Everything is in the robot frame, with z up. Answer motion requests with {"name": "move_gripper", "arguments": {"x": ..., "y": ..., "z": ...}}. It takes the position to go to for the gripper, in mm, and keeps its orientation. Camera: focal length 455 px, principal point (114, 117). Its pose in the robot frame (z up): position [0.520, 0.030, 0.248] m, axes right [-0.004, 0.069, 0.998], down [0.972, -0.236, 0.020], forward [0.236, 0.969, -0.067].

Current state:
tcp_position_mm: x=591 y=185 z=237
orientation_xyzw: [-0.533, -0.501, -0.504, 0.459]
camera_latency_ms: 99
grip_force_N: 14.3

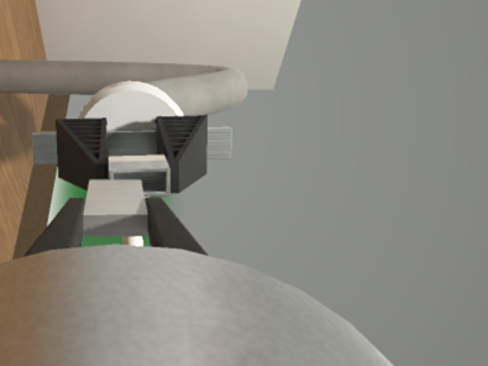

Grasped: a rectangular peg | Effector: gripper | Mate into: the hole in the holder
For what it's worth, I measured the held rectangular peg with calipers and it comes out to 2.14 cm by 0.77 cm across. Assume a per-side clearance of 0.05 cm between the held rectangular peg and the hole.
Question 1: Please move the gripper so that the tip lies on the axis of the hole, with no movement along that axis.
{"name": "move_gripper", "arguments": {"x": 590, "y": 186, "z": 247}}

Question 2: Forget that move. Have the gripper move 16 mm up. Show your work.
Now at x=591 y=185 z=237
Move by x=0 y=0 z=16
x: 591 + 0 = 591
y: 185 + 0 = 185
z: 237 + 16 = 253
Answer: {"name": "move_gripper", "arguments": {"x": 591, "y": 185, "z": 253}}
